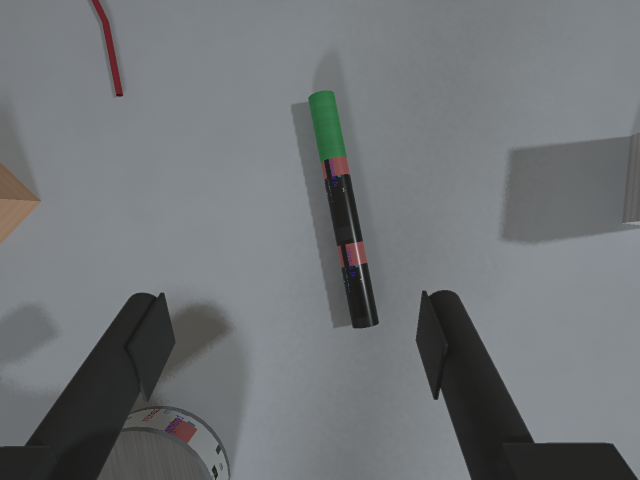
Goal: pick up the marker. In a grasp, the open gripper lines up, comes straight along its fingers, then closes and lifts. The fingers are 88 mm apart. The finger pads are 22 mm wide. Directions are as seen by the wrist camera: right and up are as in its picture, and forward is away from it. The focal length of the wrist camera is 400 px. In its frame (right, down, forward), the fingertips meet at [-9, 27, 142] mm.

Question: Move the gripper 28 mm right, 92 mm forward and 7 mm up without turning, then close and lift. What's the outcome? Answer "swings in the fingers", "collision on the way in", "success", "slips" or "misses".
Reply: success
